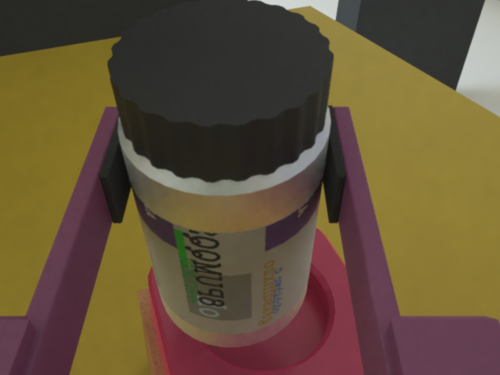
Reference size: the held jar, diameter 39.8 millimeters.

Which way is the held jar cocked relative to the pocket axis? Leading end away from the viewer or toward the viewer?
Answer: away
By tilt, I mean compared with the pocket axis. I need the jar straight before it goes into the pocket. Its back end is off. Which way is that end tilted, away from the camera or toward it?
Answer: Toward the camera.
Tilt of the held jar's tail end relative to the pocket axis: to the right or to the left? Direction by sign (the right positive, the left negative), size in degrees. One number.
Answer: -2
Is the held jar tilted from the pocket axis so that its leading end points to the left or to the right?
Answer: right
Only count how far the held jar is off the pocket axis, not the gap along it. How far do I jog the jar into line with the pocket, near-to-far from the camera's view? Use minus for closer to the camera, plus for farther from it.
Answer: +5.3 mm
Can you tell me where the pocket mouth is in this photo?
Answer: (260, 300)
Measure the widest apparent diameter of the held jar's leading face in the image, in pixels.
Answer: 132 px
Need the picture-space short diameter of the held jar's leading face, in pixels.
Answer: 119 px
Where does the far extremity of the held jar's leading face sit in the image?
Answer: (238, 222)
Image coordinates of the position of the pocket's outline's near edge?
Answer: (258, 367)
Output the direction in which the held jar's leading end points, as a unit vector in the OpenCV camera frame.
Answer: [0.00, 0.73, 0.68]
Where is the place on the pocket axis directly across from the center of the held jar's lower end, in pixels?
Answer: (263, 262)
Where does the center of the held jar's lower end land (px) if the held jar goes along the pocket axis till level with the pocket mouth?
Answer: (232, 313)
